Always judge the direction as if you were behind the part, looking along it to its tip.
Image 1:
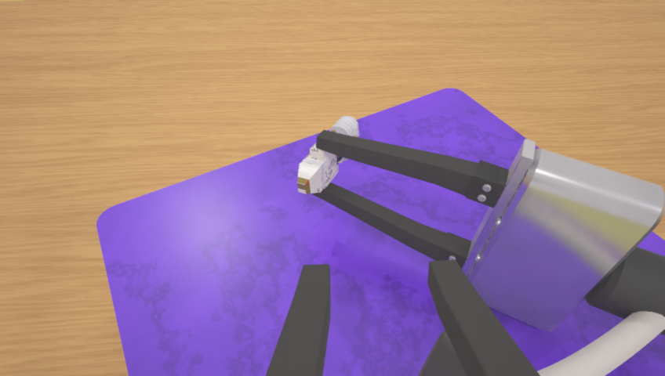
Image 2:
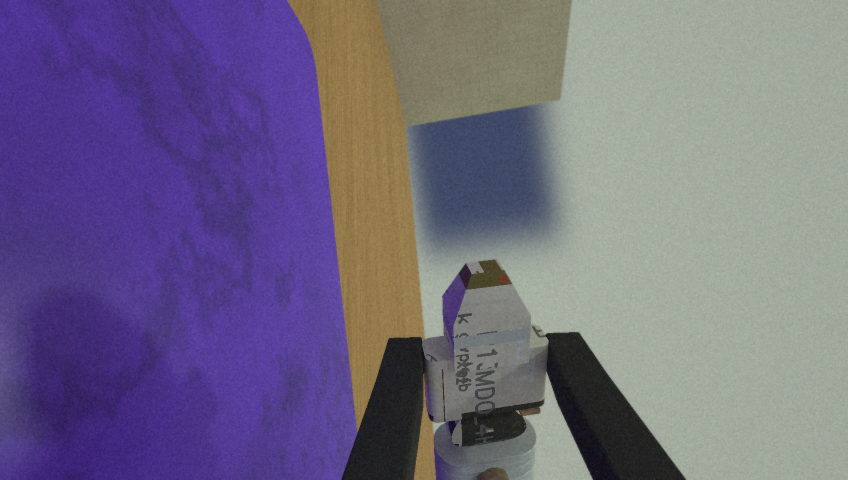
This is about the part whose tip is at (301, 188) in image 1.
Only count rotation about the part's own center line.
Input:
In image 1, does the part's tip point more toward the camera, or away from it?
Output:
toward
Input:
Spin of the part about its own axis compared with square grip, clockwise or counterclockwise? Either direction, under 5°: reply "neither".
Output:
clockwise
